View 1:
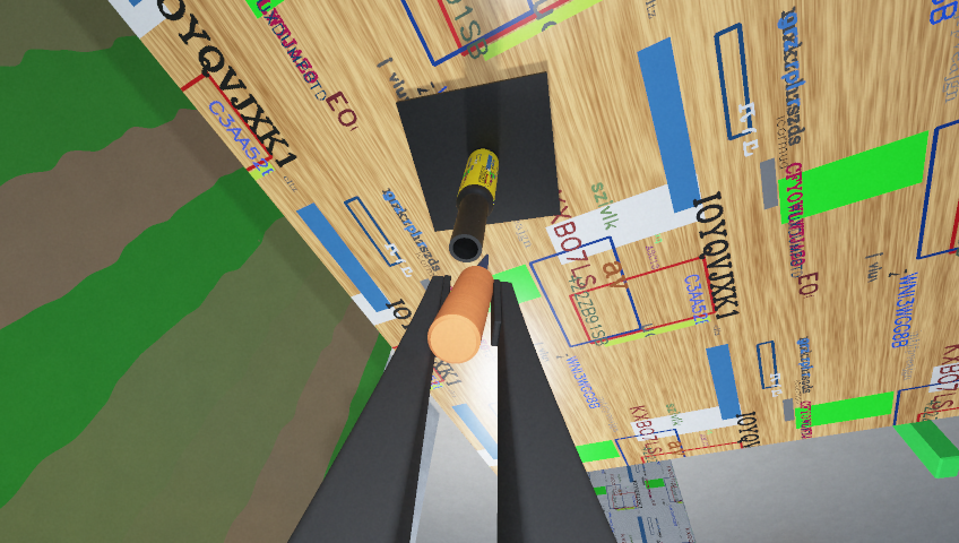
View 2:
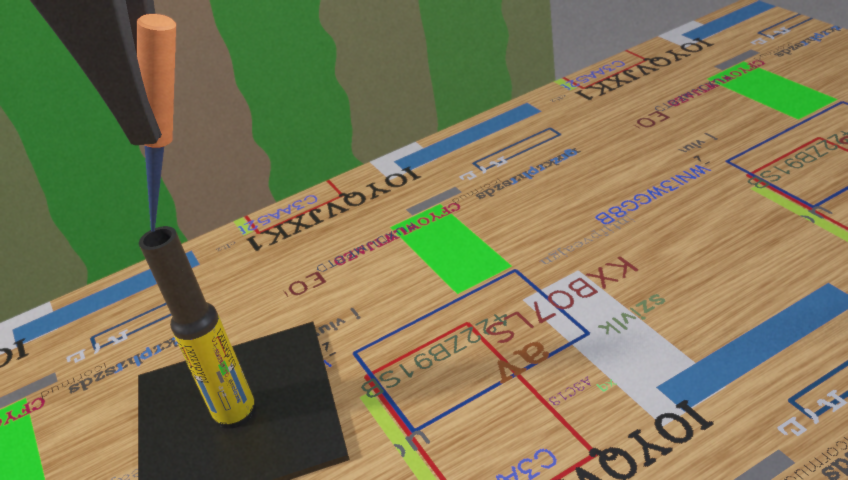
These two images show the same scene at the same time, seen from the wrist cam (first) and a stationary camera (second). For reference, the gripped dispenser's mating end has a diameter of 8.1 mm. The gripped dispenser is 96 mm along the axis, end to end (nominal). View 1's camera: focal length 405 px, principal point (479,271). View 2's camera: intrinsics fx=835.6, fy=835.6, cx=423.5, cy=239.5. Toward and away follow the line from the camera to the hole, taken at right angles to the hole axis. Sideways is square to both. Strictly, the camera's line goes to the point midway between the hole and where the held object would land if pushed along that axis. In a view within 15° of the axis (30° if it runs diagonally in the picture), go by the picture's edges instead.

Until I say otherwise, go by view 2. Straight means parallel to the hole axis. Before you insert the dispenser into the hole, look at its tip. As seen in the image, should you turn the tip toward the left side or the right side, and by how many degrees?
The right side, 19 degrees
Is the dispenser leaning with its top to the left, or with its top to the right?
Top to the right
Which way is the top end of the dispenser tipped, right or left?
It's tipped right.
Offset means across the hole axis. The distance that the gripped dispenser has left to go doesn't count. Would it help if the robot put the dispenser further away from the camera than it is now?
Yes
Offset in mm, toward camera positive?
12.9 mm
